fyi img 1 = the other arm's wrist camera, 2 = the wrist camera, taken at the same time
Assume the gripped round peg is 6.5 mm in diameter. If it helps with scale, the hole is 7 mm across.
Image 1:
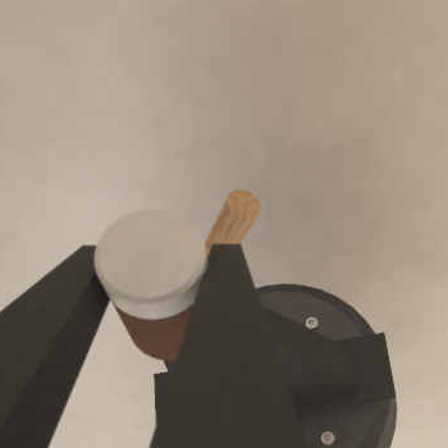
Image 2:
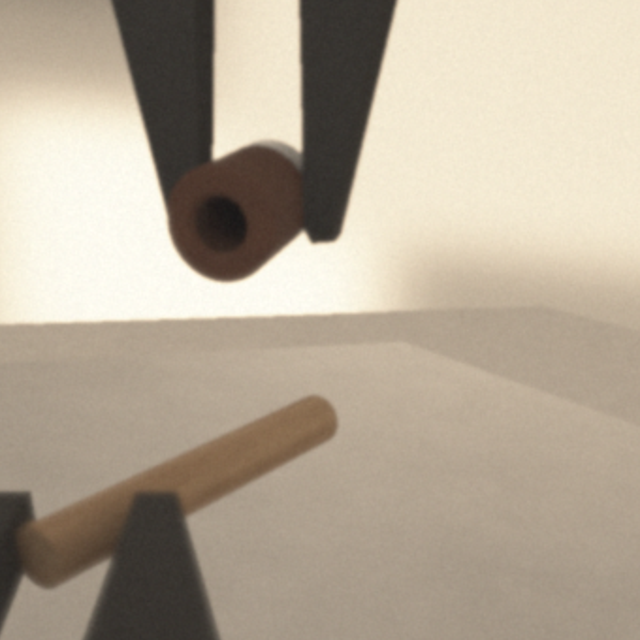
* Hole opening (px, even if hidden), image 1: (172, 319)
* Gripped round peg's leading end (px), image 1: (243, 204)
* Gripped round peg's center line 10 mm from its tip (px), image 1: (228, 232)
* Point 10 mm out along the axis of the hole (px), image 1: (180, 340)
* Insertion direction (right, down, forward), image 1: [0.09, -0.43, -0.90]
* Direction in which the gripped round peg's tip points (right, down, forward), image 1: [0.42, -0.48, -0.78]
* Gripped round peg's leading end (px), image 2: (317, 419)
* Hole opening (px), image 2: (219, 226)
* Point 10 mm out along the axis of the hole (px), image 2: (191, 244)
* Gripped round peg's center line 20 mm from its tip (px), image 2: (223, 465)
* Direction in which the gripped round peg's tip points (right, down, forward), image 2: [0.53, -0.39, 0.75]
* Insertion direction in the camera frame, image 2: [0.22, -0.51, 0.83]
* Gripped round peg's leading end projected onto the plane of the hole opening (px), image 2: (322, 410)
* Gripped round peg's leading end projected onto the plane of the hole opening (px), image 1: (243, 195)
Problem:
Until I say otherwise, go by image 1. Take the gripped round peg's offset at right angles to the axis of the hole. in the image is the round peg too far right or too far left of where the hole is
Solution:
too far right
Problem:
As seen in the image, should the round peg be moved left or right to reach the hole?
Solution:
Left
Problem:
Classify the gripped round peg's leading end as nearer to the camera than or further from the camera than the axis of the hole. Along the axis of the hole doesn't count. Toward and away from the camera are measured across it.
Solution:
Further
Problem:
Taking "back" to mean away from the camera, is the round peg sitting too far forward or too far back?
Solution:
too far back
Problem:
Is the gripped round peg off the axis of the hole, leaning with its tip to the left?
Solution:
No
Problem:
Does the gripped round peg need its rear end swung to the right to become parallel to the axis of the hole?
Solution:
Yes
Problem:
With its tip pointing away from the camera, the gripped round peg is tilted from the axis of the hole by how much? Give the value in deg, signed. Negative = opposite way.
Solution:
1
